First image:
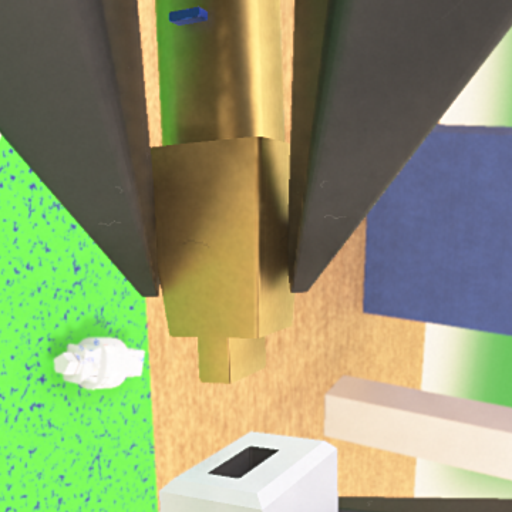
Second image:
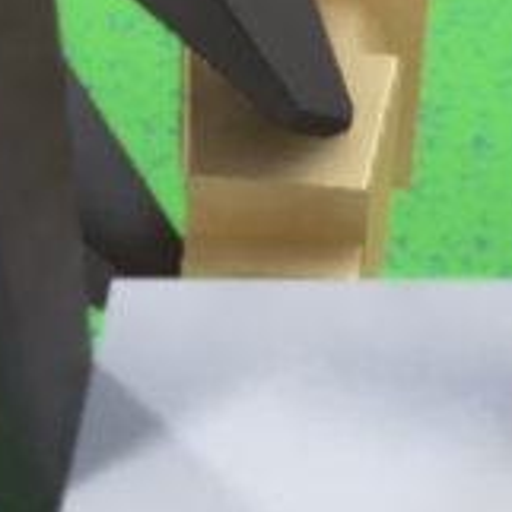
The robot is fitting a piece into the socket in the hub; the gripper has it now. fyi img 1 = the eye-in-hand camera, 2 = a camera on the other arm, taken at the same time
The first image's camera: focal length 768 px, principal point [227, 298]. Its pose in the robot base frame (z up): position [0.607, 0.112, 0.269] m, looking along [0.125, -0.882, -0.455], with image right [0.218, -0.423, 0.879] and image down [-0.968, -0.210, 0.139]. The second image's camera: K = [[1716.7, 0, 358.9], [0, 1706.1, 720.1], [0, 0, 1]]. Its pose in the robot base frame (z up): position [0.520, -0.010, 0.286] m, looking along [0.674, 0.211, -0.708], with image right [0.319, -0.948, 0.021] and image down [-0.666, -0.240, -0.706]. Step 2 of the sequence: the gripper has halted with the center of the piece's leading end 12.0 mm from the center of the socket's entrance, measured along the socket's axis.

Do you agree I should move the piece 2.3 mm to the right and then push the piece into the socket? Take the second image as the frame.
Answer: No. Tilt the piece's back end 2° to the left, pivoting on its tip. Twist it 4° clockwise, as seen from its back end. Then make that move, and guide it straight in.
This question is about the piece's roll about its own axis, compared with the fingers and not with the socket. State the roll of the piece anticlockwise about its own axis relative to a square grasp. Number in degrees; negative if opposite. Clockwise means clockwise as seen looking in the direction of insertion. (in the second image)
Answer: -25
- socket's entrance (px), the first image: [244, 461]
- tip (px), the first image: [234, 374]
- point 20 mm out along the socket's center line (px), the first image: [239, 308]
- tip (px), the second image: [269, 302]
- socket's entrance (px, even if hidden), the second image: [304, 392]
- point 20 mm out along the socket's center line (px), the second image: [305, 253]
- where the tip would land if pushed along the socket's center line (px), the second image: [264, 391]
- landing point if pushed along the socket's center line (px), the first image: [237, 467]
